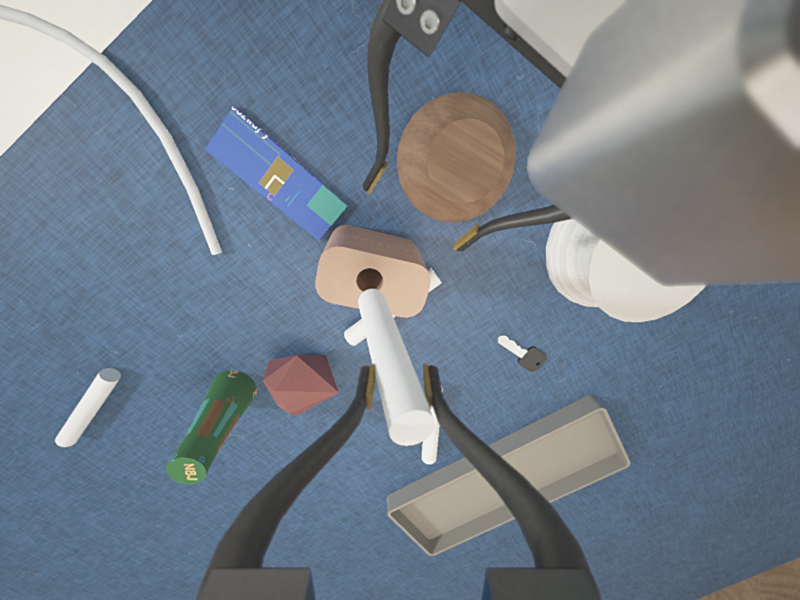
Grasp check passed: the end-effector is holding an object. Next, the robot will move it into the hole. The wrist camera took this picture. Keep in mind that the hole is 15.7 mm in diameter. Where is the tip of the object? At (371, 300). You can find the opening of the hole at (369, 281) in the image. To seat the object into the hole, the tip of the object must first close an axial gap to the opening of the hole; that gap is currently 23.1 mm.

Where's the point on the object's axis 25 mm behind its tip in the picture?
(379, 325)
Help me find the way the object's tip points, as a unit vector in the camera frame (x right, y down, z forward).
[-0.21, -0.44, 0.87]
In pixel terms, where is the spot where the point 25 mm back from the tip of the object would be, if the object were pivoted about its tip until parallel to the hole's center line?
(371, 322)
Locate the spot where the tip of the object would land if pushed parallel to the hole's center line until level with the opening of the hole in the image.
(371, 284)
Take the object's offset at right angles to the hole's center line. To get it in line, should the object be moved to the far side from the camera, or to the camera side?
To the camera side, 2 mm.
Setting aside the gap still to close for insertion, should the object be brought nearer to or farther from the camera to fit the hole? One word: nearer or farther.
nearer
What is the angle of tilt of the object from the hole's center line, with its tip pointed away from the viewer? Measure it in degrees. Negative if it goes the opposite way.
-3
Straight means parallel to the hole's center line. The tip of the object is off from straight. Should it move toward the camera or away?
away
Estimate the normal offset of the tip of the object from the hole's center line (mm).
2
